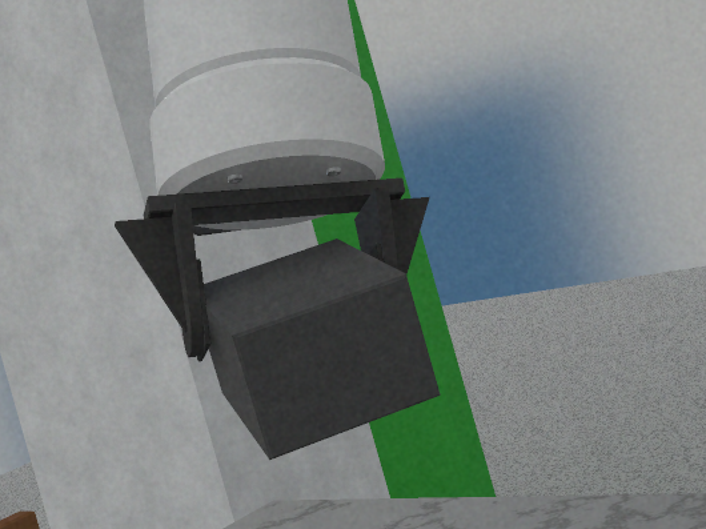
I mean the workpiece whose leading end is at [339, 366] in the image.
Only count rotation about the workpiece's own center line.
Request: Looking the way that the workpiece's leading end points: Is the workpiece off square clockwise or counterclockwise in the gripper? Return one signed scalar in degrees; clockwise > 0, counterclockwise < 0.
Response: 14

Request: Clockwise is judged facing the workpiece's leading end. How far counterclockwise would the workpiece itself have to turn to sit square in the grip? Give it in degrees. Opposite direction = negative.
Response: -14
